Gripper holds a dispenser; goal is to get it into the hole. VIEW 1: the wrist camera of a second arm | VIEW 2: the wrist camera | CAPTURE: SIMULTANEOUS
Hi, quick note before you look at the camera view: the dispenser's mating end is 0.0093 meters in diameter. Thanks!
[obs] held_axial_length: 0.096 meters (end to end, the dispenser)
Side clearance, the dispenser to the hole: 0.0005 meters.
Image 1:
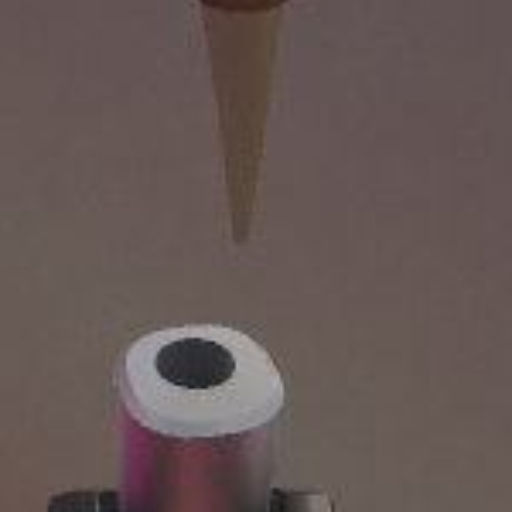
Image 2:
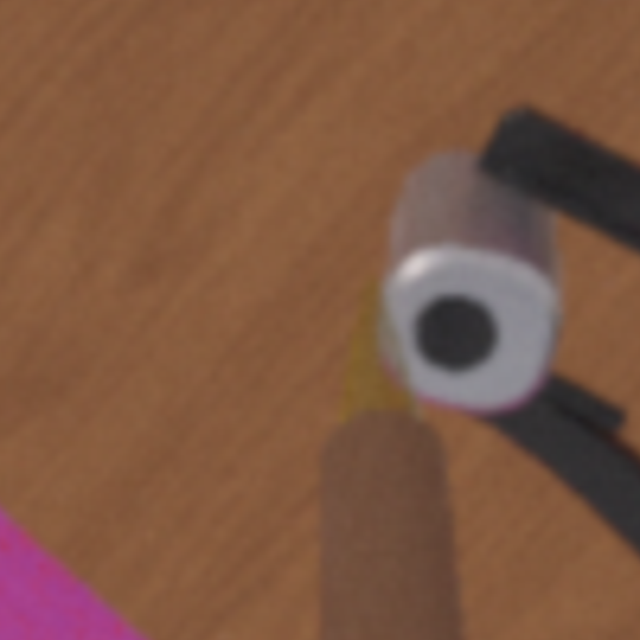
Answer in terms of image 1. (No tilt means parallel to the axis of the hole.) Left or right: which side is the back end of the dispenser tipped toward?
Left

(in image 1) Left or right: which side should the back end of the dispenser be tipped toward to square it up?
Right
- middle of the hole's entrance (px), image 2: x=455, y=333
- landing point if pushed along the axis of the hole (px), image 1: x=236, y=305

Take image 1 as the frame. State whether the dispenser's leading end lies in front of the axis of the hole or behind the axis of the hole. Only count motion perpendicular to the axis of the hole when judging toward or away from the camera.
behind

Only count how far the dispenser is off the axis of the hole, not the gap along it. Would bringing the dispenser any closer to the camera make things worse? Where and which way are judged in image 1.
No

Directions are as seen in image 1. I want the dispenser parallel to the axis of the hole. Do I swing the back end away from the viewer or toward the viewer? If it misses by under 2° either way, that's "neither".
away
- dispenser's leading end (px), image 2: x=372, y=281
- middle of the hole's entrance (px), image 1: x=195, y=362
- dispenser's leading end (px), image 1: x=240, y=240
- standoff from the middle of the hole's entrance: 10.6 mm
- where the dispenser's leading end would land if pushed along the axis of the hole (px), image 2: x=378, y=247
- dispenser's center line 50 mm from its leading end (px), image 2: x=387, y=541
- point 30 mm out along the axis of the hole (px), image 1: x=203, y=153
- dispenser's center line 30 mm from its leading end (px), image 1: x=242, y=38
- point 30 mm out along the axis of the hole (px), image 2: x=447, y=448
